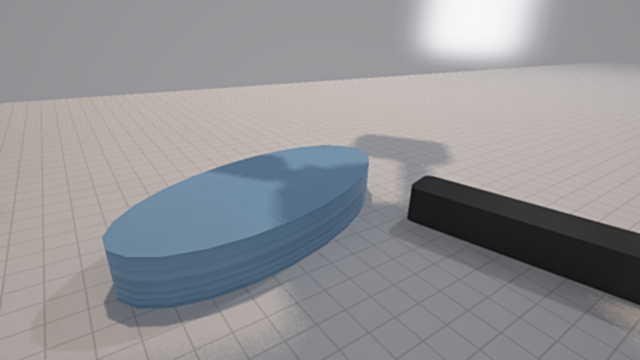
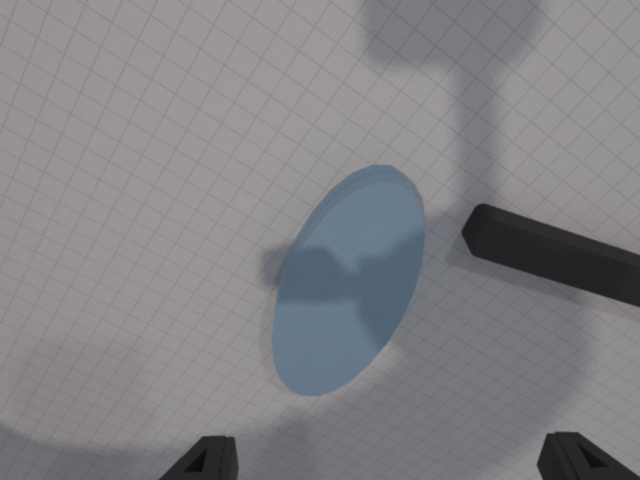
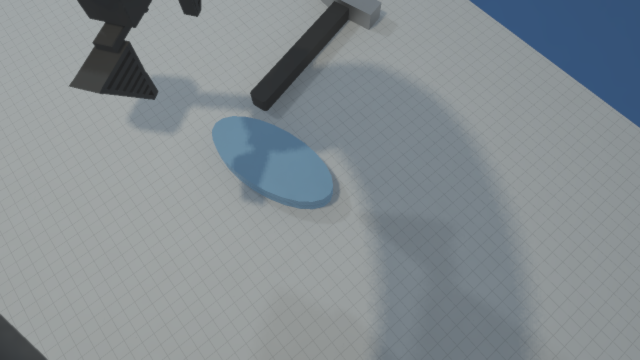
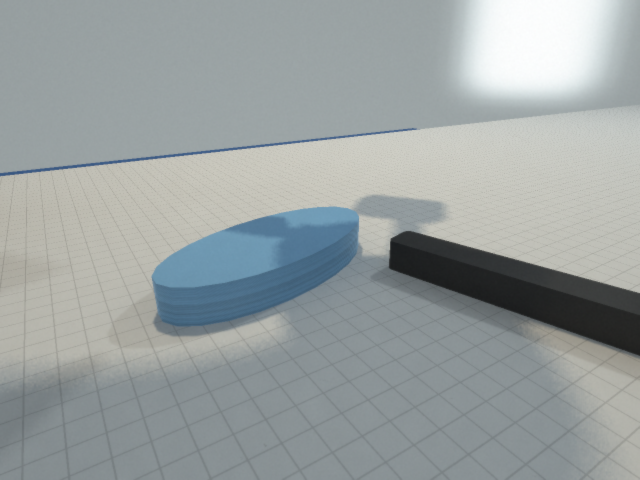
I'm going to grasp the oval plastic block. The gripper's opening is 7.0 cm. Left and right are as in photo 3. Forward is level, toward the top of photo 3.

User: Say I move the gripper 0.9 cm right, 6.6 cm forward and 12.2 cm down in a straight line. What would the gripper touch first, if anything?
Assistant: Nothing
